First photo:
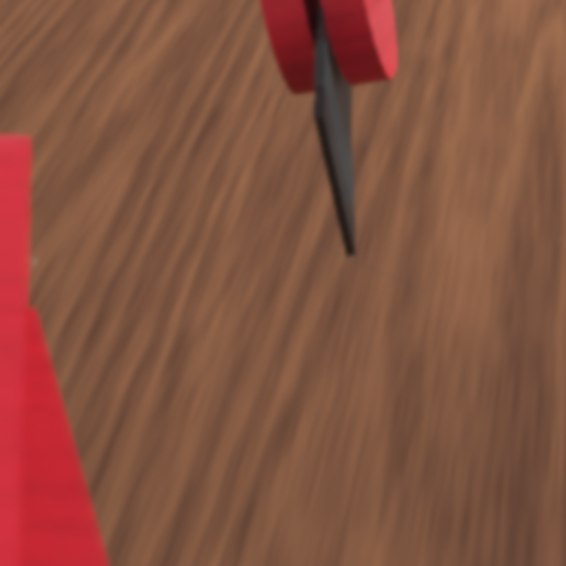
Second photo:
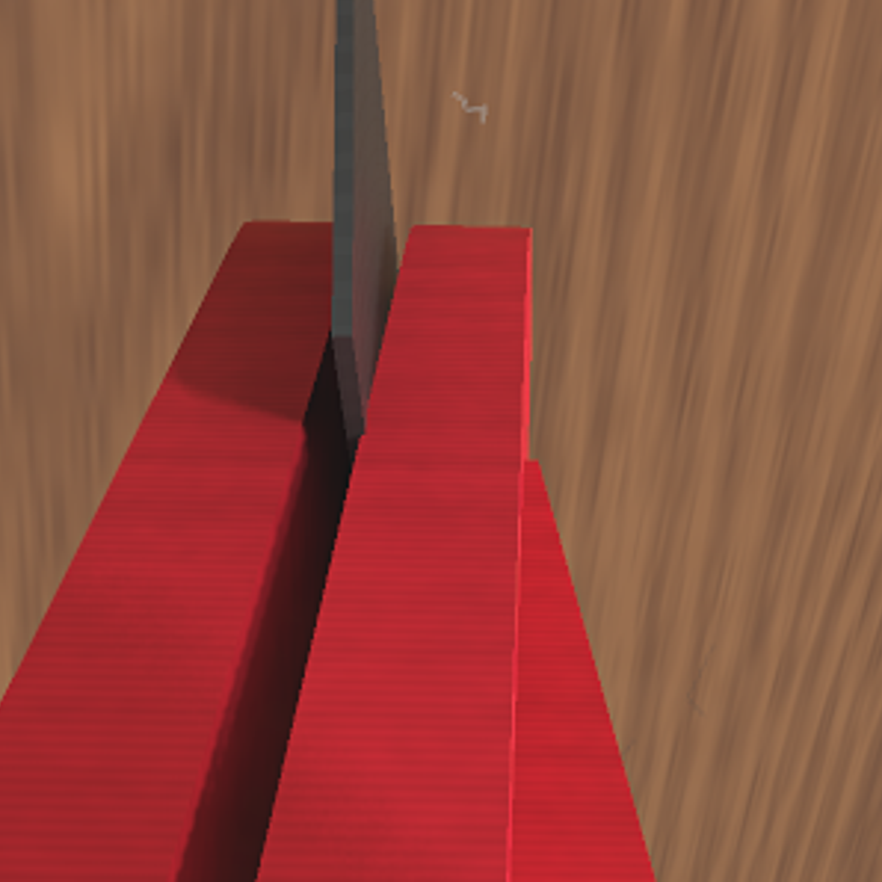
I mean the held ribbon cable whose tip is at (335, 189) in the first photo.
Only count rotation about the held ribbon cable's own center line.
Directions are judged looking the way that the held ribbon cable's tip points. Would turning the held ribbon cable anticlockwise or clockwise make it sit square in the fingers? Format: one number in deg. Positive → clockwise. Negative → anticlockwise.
5
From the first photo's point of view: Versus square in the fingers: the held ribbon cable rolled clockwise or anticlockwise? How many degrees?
clockwise, 5 degrees
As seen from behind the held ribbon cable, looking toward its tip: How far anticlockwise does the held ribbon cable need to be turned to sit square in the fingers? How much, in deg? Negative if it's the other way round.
-5
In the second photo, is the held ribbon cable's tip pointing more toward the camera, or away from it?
away
